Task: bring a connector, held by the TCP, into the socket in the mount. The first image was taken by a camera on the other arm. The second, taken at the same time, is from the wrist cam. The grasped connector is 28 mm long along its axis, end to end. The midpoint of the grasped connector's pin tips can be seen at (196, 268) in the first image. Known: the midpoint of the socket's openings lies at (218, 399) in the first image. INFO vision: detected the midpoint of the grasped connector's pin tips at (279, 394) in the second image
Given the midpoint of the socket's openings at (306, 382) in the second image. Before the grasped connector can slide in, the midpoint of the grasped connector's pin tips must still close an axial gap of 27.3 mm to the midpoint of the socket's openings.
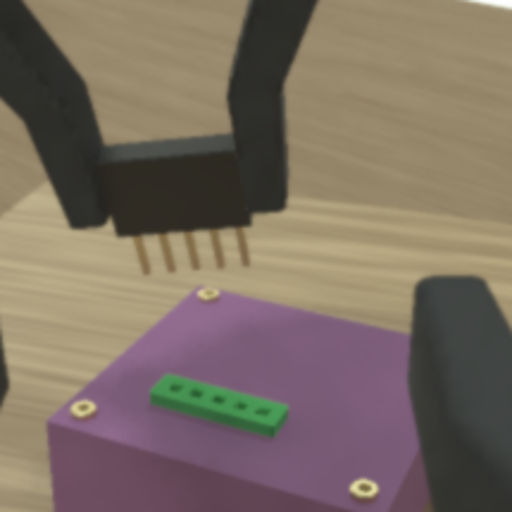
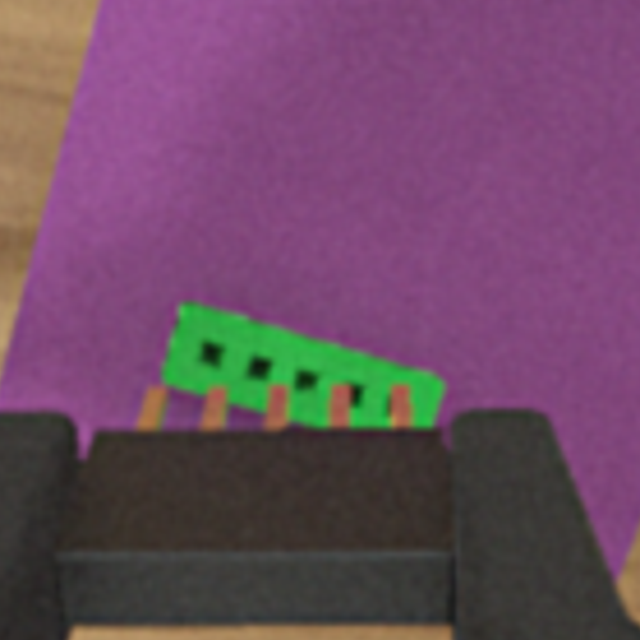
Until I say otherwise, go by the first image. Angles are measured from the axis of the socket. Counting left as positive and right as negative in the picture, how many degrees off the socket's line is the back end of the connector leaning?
11°

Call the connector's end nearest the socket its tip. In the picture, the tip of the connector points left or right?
right

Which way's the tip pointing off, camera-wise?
Away from the camera.

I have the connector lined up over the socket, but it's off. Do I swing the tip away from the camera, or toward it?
Toward the camera.

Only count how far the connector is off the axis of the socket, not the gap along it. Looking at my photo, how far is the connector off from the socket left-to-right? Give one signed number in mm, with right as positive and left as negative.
-4.7 mm

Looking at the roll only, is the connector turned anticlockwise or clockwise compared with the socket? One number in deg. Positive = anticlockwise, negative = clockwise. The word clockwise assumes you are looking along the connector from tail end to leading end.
20

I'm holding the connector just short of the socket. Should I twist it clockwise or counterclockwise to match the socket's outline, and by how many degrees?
Clockwise, 20 degrees.

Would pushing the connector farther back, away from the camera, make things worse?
Yes

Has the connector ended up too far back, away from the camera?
Yes
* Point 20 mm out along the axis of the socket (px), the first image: (219, 314)
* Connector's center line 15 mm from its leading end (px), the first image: (181, 207)
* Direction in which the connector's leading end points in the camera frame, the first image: [0.13, 0.73, 0.67]
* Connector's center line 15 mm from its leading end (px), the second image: (268, 487)
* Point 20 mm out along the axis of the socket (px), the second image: (332, 431)
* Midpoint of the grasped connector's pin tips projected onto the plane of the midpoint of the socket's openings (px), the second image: (253, 333)
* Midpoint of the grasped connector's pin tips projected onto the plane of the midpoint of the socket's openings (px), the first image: (196, 383)

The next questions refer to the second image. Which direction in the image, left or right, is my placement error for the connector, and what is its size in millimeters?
Left, 5.4 mm

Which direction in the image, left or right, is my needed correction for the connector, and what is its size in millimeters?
Right, 5.4 mm

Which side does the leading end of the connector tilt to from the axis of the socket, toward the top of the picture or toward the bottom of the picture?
Up

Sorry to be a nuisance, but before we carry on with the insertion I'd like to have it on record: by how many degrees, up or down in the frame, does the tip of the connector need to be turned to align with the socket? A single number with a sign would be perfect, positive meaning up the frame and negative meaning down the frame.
-14°
